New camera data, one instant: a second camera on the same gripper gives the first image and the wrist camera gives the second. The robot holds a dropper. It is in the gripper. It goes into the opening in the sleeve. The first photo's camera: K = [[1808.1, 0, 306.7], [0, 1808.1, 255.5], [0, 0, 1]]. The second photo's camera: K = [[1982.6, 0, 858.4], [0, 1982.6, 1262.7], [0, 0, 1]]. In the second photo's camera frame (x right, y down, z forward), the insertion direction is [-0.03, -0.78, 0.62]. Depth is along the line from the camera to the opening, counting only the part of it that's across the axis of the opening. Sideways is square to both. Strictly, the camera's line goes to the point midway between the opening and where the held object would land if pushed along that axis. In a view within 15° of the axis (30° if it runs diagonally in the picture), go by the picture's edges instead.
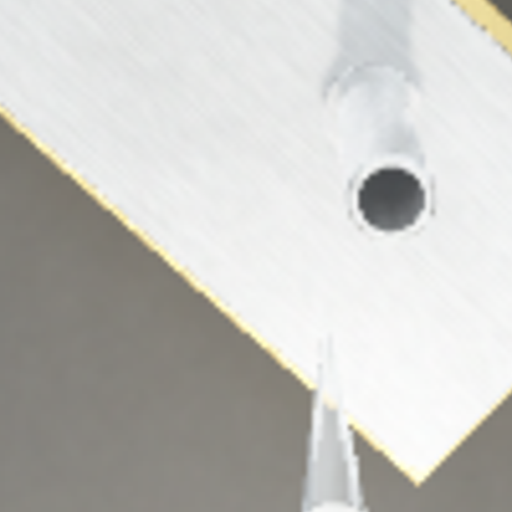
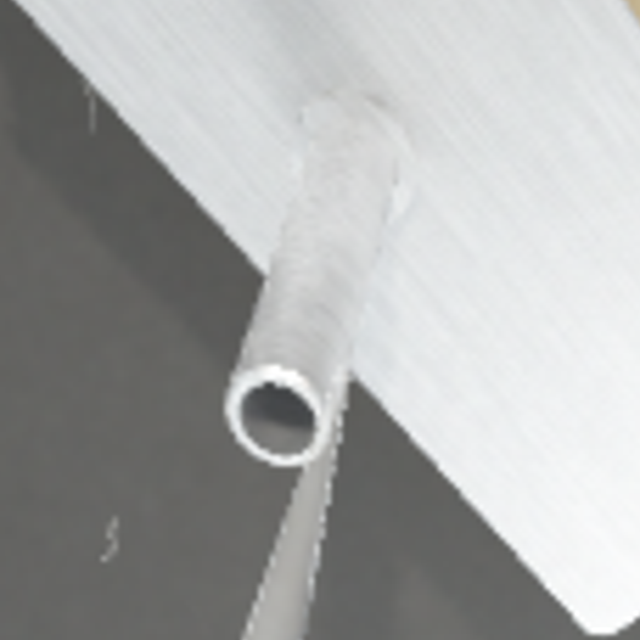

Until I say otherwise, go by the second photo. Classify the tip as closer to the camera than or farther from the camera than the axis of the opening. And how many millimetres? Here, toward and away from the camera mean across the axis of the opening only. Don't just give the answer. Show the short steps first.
The second photo: tip at (343, 373), opening at (278, 420)
The first photo: tip at (326, 336), opening at (391, 199)
Let g be the gap along the axis, d the offset away from the second photo's camera, and s the offset to the right in the second photo
s ≈ 4.3 mm
In the second photo it looks -5.7 mm out along the axis: 0.52 g + 0.85 d - 0.02 s = -5.7
In the first photo it looks 12.4 mm out along the axis: 0.21 g - 0.88 d - 0.42 s = 12.4
Solving: g = 11.2 mm, d = -13.5 mm
Final answer: closer, 13.5 mm
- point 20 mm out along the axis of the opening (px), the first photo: (400, 242)
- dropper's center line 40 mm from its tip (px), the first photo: (331, 473)
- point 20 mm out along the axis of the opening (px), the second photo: (243, 538)
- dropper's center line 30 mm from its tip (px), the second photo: (292, 569)
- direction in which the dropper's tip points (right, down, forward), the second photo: [-0.03, -0.78, 0.62]
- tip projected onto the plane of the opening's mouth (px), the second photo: (360, 311)
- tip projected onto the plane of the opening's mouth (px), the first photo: (325, 307)
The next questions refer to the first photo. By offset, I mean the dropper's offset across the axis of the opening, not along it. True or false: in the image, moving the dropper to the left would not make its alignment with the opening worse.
False
